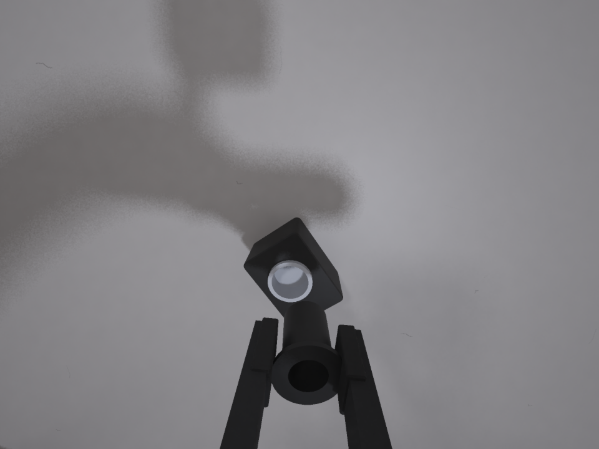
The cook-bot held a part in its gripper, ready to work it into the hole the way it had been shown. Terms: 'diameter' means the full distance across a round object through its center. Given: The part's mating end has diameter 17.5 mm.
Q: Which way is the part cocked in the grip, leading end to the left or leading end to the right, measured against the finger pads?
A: Left

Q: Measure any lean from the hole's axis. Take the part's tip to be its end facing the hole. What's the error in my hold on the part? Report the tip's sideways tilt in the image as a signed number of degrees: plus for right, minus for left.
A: -3°

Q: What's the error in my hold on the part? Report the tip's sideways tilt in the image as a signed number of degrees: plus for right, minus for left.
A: -3°

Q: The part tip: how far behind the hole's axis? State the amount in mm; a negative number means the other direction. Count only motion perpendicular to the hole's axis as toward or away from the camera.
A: -3.4

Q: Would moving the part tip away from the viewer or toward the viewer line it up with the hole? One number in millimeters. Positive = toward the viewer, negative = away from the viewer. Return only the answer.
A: -3.4

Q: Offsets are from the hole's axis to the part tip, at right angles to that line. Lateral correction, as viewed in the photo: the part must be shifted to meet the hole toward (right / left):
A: Left

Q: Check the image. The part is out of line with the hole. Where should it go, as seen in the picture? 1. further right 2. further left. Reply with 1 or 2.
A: 2

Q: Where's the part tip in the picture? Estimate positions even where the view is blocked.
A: [305, 319]

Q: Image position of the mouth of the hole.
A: [290, 282]

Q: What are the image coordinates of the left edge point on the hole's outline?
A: [271, 281]

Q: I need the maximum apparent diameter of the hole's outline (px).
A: 37 px

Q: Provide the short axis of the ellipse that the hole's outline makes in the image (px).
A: 32 px

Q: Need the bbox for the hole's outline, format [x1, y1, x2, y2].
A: [271, 266, 308, 298]

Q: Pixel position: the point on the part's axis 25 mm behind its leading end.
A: [307, 367]

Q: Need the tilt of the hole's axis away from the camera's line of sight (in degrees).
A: 30°

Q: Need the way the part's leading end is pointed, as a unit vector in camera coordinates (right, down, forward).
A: [-0.02, -0.30, 0.95]

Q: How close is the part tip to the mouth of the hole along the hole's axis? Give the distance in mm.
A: 34.2 mm

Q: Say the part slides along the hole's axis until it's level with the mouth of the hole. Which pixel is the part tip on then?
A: [305, 278]
